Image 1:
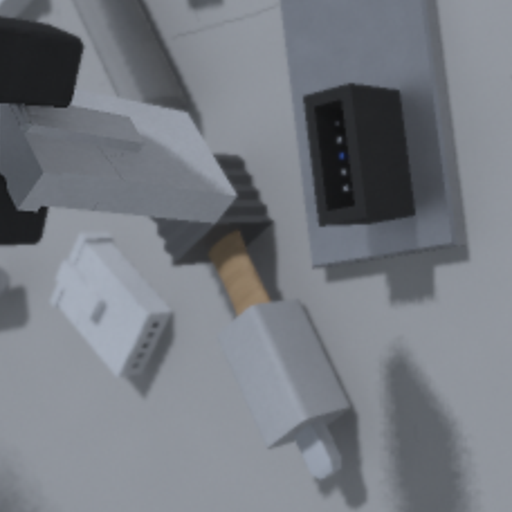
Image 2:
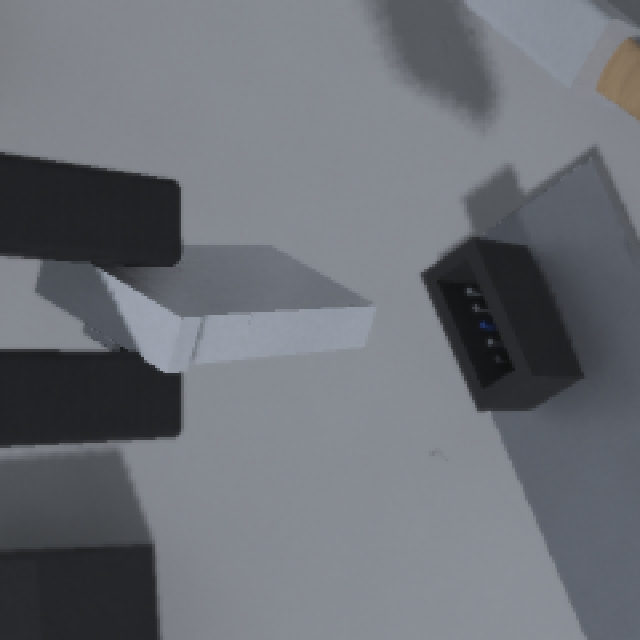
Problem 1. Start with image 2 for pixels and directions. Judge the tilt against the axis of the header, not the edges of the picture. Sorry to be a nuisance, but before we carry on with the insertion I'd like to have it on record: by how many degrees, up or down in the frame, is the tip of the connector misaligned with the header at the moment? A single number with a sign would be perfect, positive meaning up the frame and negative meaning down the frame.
+6°
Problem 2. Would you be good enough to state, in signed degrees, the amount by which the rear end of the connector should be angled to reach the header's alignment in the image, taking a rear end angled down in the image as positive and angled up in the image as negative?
-6°
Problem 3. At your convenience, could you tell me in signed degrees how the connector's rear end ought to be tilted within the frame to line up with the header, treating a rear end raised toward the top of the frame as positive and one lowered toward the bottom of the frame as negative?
+6°
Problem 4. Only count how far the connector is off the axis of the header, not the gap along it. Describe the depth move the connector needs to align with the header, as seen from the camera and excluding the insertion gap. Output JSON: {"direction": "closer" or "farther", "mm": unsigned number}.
{"direction": "closer", "mm": 1}
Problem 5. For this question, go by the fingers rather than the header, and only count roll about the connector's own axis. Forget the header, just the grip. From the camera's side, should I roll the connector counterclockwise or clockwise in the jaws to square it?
counterclockwise
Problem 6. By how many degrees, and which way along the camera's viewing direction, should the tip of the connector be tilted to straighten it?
3° toward the camera
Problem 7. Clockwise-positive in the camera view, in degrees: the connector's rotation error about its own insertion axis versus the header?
-36°
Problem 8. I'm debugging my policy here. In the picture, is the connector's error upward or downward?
Upward
